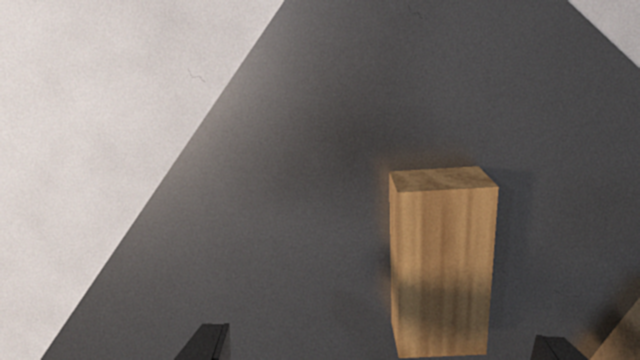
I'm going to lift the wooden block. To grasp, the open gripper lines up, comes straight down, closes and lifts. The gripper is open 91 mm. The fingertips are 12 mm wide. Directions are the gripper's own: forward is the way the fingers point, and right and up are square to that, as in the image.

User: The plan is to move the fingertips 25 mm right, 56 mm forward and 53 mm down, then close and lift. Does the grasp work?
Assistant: No.

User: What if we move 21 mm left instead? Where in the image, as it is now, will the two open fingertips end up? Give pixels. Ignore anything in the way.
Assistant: [162, 336] and [463, 348]
